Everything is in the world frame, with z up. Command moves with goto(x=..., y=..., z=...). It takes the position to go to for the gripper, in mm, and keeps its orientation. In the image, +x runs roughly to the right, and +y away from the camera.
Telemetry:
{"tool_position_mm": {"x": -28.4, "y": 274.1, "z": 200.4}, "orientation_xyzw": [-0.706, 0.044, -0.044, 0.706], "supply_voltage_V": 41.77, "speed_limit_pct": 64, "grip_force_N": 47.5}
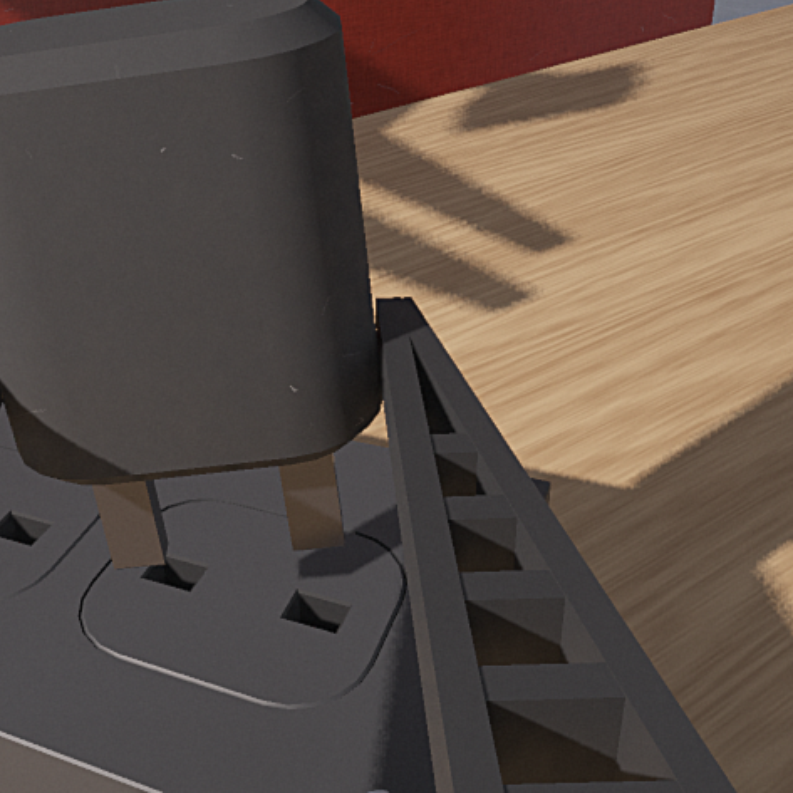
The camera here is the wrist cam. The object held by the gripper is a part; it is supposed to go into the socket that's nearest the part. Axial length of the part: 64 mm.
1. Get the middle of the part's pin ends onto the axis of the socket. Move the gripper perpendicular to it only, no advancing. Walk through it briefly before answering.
Now at {"x": -28.4, "y": 274.1, "z": 200.4}
Move by {"x": 1.4, "y": 11.1, "z": 0.0}
x: -28.4 + 1.4 = -27.0
y: 274.1 + 11.1 = 285.2
z: 200.4 + 0.0 = 200.4
Answer: goto(x=-27.0, y=285.2, z=200.4)
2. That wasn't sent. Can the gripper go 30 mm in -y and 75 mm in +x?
goto(x=46.6, y=244.1, z=200.4)
